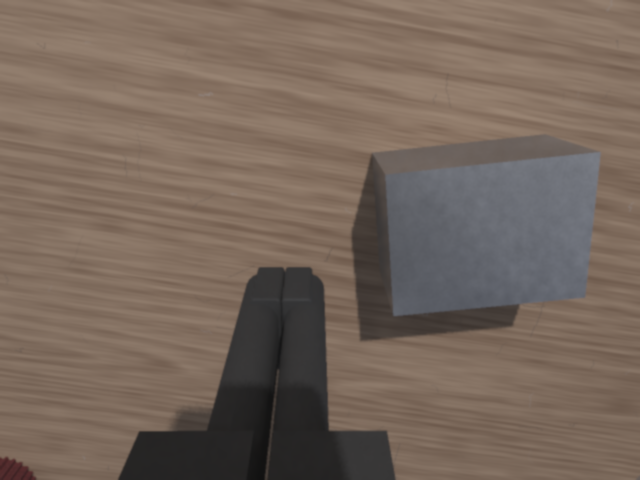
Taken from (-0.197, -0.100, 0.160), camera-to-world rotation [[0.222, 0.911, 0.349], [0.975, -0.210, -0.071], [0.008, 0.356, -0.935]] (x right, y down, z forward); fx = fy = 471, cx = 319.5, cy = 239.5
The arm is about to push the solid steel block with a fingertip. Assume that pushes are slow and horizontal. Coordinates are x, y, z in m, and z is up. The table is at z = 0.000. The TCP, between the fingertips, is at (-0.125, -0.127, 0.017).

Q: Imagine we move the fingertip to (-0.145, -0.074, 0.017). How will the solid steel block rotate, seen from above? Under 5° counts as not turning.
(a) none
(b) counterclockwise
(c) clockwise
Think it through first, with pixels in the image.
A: The push goes from (285, 299) to (433, 212).
In the image, it goes mostly right.
The center of mass is at (472, 221).
The push's line passes above the center of mass.
Pushing right, above the center of mass, turns it clockwise.
Answer: c
